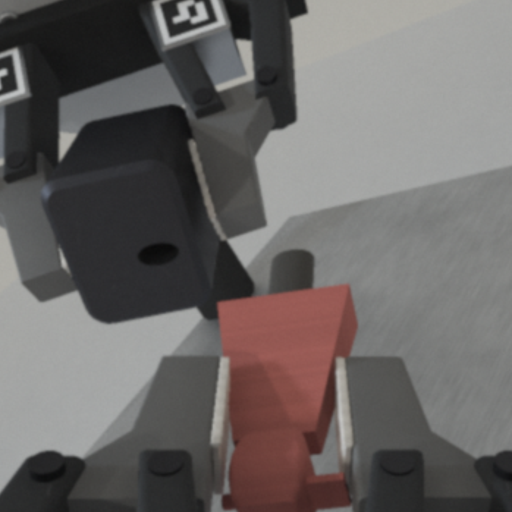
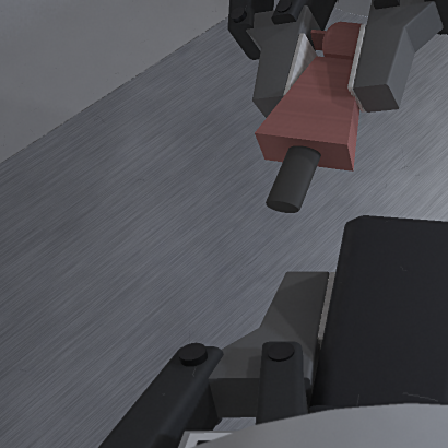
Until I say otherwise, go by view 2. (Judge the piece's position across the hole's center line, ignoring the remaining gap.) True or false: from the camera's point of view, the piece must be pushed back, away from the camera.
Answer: False
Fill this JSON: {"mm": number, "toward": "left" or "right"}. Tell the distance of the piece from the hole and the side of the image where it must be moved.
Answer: {"mm": 26.9, "toward": "right"}
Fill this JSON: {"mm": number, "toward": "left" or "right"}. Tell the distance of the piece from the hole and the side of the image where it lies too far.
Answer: {"mm": 26.9, "toward": "left"}
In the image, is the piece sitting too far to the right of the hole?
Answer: No
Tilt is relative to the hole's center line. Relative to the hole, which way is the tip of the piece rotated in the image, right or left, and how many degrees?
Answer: Left, 6.4 degrees
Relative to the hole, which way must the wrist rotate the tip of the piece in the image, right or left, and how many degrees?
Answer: Right, 6.4 degrees
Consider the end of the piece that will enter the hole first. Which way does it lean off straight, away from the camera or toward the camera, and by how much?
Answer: Toward the camera, 5.3°
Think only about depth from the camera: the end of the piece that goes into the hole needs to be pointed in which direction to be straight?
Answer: Away from the camera
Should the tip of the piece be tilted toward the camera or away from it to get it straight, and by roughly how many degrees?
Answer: Away from the camera, 5.3°
